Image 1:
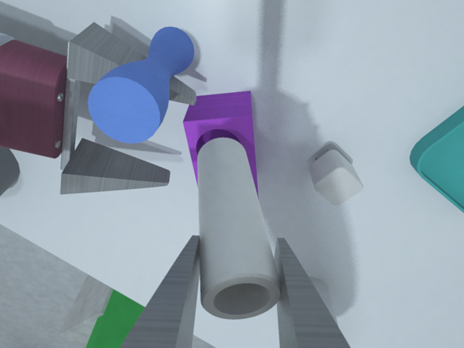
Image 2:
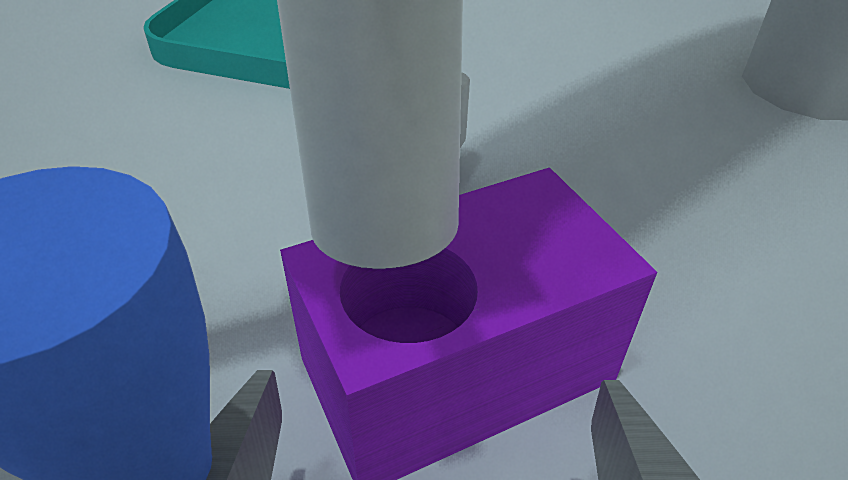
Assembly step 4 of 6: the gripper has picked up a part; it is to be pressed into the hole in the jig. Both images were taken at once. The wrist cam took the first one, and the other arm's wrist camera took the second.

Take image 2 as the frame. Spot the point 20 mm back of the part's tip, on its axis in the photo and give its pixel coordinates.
(379, 141)

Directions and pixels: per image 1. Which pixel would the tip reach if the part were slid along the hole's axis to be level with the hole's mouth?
(223, 144)

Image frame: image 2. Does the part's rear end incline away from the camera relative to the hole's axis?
yes

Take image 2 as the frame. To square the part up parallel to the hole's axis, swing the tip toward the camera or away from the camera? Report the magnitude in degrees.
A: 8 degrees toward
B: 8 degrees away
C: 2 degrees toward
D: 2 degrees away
B

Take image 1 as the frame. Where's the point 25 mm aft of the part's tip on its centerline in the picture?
(225, 182)

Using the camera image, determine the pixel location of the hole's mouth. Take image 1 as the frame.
(218, 149)

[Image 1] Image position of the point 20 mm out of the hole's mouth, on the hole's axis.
(216, 165)

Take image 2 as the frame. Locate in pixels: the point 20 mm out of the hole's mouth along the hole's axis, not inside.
(408, 225)

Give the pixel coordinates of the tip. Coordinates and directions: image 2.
(384, 222)

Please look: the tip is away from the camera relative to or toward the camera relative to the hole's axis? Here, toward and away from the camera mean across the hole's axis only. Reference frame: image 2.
away

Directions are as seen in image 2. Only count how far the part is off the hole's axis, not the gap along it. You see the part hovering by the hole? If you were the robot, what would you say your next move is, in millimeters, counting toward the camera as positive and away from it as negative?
+2.2 mm

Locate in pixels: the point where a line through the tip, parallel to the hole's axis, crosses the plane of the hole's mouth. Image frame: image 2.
(387, 281)

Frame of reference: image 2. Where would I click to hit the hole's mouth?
(408, 287)

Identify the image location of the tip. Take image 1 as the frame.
(222, 159)

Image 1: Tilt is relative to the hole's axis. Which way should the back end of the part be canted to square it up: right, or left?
It should be canted left.
